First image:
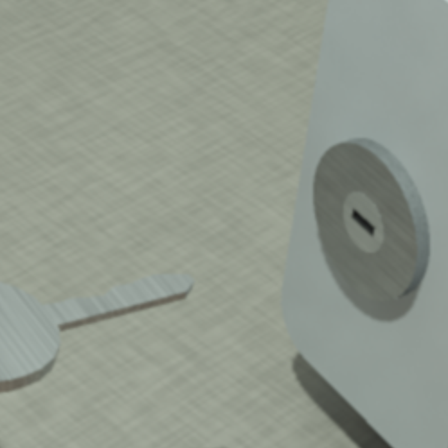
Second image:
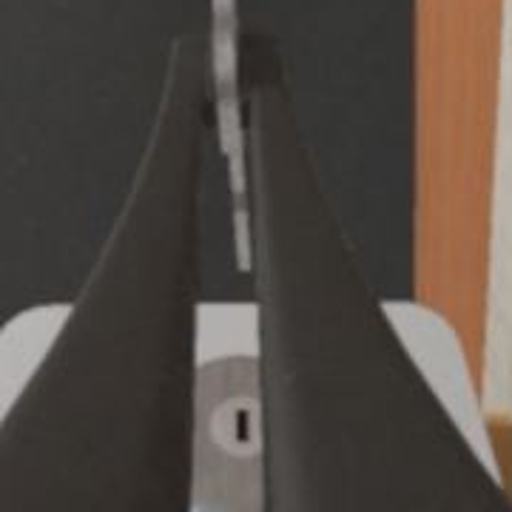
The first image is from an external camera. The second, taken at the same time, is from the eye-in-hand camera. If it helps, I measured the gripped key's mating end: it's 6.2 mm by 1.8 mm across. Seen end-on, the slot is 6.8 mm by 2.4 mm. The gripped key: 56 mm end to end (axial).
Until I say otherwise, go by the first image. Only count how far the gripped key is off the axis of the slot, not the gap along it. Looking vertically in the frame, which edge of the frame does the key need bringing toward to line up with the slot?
The bottom edge
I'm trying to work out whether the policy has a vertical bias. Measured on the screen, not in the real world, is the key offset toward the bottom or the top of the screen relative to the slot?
Top
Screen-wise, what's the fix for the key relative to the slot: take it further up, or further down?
Take it further down on the screen.
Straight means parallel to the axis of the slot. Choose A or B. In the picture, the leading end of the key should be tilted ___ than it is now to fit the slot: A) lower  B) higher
B
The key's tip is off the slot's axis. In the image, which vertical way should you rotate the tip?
Up
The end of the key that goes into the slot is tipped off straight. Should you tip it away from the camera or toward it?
toward
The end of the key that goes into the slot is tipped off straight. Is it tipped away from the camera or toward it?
away
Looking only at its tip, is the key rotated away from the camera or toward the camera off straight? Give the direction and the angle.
Away from the camera, 1.6°
